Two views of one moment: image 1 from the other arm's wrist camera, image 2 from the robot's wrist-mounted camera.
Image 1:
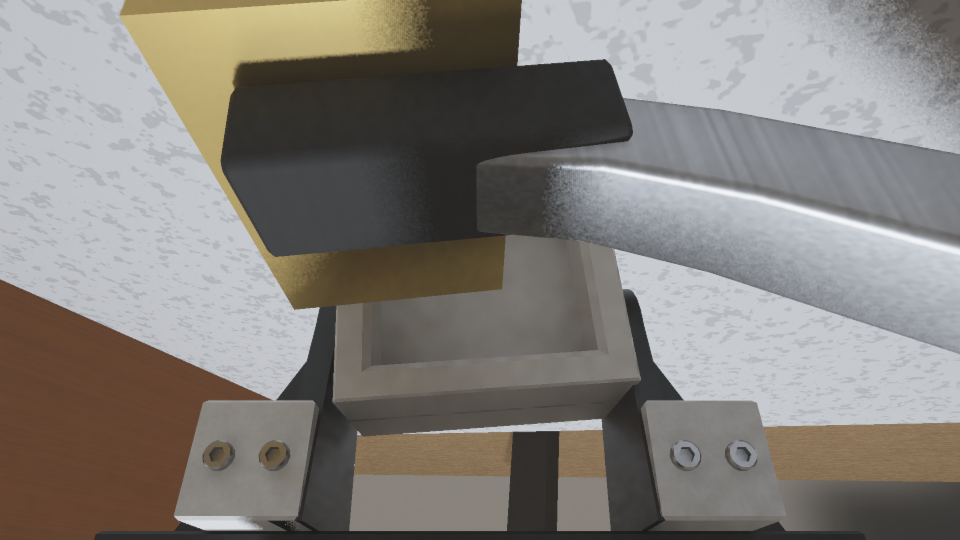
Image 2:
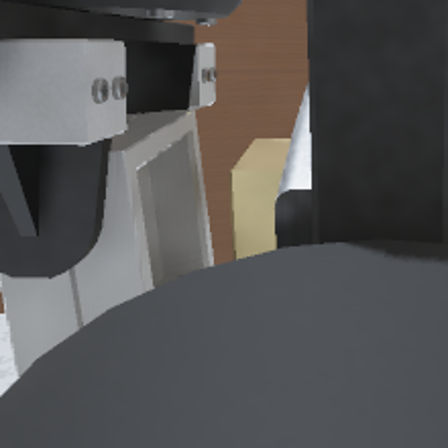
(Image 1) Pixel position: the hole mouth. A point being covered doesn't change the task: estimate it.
[477, 254]
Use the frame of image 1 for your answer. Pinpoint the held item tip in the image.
[395, 219]
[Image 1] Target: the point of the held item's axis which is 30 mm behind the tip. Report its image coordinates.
[362, 57]
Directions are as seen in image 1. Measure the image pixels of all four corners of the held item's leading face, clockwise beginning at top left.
[309, 159], [474, 145], [495, 287], [302, 306]
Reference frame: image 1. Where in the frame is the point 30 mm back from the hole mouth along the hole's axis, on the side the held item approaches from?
[477, 141]
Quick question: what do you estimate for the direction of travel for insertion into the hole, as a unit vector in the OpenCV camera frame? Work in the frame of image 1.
[-0.01, 0.45, 0.89]
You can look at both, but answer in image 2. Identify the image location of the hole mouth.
[179, 229]
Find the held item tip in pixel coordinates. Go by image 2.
[243, 210]
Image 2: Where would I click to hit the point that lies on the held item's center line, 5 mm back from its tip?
[264, 209]
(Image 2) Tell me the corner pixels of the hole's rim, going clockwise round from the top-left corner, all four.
[139, 172], [191, 134], [209, 273], [164, 345]
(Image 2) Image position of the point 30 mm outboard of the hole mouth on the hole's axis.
[310, 219]
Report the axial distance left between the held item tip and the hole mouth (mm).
12 mm
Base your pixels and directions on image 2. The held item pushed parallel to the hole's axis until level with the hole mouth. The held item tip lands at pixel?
[194, 213]
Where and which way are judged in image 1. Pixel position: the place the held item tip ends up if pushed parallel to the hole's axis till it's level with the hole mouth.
[404, 256]
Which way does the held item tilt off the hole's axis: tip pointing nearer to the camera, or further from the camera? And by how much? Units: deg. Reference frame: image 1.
nearer, 4.3°
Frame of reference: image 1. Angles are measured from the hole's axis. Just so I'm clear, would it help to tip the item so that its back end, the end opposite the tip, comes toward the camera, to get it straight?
Yes
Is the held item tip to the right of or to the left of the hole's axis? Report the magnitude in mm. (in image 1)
left, 12 mm
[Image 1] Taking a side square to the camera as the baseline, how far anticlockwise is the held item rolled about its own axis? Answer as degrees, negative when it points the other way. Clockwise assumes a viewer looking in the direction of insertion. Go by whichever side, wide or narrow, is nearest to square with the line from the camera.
-7.2
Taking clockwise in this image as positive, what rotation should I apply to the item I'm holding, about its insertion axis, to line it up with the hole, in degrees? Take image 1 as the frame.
+2.2°
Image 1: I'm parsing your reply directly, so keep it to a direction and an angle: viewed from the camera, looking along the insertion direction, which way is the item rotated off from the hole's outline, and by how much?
counterclockwise 2.2°
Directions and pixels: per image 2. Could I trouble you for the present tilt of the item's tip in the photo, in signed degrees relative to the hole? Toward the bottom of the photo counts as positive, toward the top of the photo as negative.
-4.1°
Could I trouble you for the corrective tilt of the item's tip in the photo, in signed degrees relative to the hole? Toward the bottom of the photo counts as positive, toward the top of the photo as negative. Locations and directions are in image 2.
+4.1°
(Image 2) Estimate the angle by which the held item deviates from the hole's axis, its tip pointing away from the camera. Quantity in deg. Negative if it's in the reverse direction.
-1.3
